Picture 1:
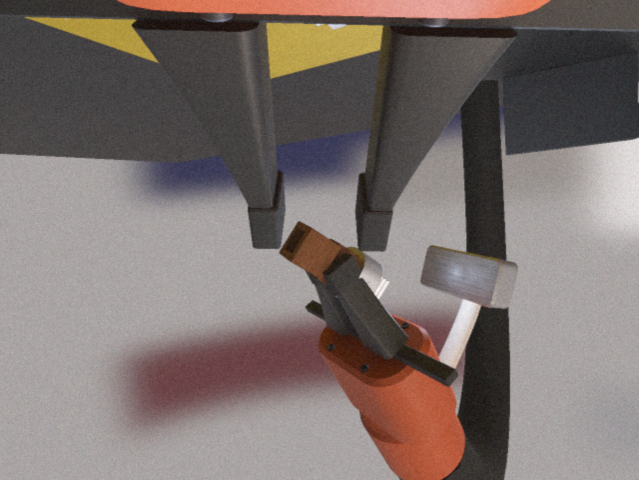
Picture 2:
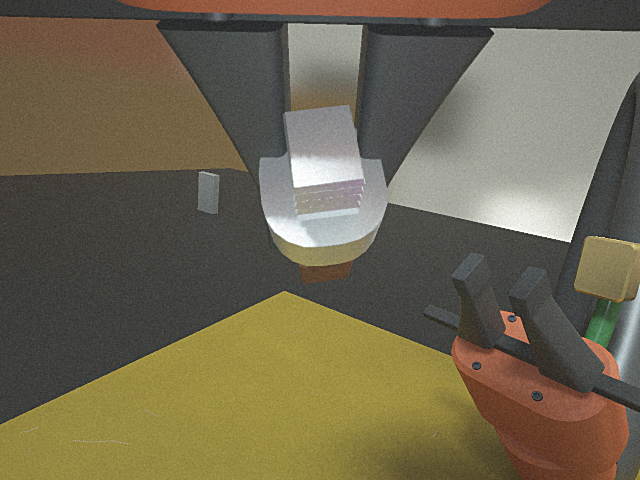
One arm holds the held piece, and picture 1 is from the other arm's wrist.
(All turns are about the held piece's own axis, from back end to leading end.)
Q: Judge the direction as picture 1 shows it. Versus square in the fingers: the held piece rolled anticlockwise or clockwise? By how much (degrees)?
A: 9° clockwise
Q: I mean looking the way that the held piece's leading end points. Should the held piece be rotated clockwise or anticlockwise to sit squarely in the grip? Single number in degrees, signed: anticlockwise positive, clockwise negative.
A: -9
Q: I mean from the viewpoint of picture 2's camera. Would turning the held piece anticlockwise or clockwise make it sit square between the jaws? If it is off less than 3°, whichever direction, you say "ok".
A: clockwise
